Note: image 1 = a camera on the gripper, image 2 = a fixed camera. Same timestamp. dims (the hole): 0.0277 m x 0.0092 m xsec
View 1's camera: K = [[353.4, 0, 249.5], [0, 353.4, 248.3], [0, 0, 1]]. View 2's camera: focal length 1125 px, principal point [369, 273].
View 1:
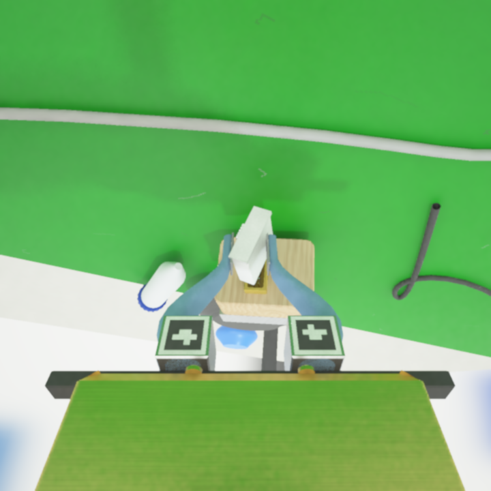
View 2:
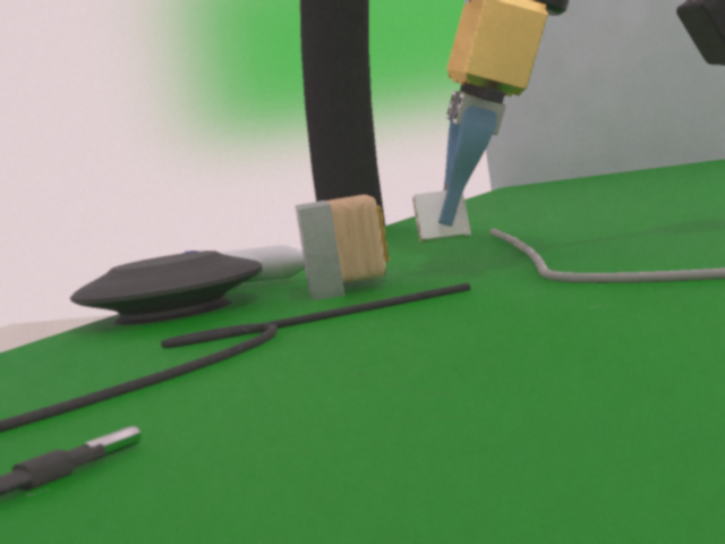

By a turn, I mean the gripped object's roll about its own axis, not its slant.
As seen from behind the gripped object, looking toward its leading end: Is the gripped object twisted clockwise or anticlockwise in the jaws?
Clockwise
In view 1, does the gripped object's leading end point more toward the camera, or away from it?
Away
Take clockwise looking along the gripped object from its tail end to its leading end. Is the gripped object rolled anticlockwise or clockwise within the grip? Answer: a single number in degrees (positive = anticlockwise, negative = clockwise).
-24
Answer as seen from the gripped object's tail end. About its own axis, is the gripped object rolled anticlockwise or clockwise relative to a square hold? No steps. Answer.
Clockwise
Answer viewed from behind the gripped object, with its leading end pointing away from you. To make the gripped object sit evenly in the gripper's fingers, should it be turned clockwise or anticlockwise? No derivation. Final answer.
Anticlockwise
